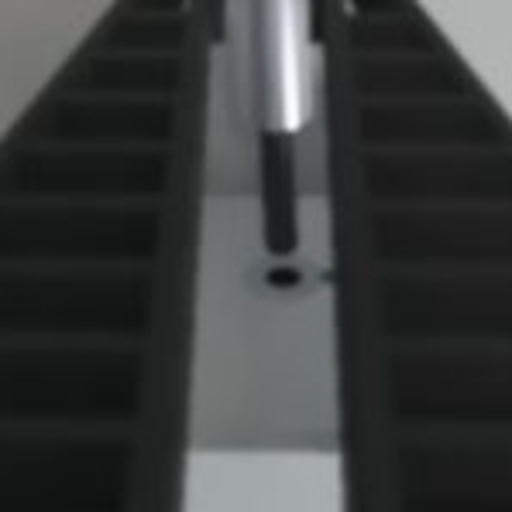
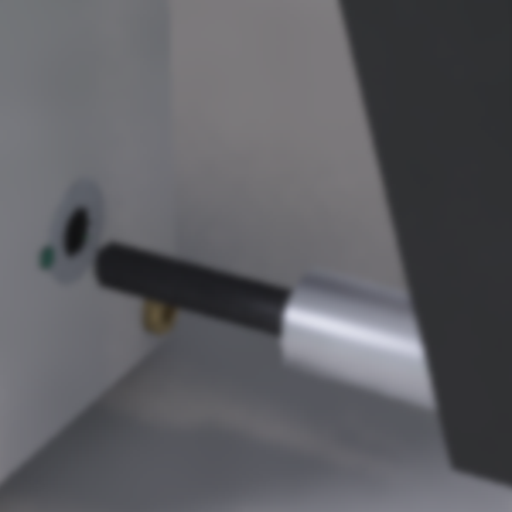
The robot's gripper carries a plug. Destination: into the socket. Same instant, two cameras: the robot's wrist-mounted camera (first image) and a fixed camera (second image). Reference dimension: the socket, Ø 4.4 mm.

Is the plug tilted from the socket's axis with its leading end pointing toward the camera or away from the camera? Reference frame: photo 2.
toward

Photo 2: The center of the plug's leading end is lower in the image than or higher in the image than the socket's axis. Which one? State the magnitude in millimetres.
1.9 mm lower

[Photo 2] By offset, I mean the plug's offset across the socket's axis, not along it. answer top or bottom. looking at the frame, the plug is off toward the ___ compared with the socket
bottom

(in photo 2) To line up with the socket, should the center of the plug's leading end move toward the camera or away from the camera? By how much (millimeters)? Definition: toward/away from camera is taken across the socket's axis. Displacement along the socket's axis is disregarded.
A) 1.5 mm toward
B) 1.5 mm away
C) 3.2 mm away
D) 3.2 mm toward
A

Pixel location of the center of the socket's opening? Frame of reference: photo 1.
x=283, y=277

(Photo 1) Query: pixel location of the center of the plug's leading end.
x=281, y=249

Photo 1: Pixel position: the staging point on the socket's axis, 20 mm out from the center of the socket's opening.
x=284, y=125

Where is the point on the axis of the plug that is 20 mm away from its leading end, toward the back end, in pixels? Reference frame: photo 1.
x=274, y=96

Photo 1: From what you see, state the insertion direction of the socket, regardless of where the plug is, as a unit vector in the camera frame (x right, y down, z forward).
[0.00, 0.93, 0.36]

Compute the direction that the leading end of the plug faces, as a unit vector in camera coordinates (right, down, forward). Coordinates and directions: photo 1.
[0.04, 0.94, 0.34]

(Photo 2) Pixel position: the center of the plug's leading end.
x=101, y=262

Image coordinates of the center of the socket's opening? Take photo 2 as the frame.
x=76, y=231

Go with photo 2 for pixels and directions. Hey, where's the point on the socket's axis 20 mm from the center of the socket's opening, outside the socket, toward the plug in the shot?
x=297, y=292

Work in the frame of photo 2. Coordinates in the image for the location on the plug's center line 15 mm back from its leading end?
x=270, y=308

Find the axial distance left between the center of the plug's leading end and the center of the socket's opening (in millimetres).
2.1

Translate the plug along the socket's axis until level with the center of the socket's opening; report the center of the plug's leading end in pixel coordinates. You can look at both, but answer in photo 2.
x=78, y=256

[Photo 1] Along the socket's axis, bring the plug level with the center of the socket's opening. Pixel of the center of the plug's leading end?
x=281, y=265

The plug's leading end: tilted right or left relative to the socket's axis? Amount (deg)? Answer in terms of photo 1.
2 deg right

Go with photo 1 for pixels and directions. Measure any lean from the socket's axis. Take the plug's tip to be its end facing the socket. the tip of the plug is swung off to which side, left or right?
right
